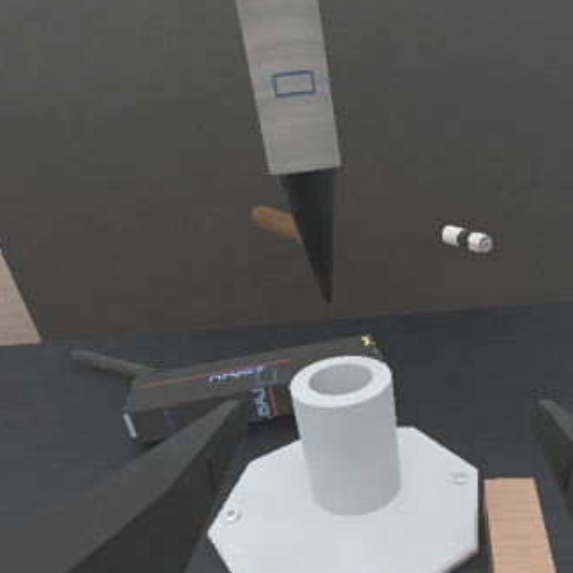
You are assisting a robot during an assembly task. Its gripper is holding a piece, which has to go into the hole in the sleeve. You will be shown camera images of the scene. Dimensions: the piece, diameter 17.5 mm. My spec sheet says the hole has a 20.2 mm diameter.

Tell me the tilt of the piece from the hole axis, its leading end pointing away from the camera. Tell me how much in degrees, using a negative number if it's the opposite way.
-4.7

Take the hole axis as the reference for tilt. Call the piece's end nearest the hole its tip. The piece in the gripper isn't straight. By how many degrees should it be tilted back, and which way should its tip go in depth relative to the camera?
4.7°, tip away from the camera

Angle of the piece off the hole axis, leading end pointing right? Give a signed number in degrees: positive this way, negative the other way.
1.0

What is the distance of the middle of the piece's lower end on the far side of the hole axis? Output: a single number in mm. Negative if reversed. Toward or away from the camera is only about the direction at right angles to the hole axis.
-6

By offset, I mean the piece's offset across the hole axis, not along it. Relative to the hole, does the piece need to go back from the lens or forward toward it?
Back from the lens, 6 mm.

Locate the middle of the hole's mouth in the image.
[340, 378]

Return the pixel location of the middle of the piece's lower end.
[328, 303]

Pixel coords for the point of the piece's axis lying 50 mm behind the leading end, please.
[293, 96]

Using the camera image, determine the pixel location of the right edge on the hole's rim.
[372, 373]

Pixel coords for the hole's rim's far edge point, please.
[338, 364]

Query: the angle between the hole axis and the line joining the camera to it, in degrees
61.8 deg

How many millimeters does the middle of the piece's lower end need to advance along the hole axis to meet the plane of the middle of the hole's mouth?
27 mm

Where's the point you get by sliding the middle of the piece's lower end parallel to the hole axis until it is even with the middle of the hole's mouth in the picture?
[341, 388]

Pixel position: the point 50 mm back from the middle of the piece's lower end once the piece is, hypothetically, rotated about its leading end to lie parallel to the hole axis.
[297, 95]
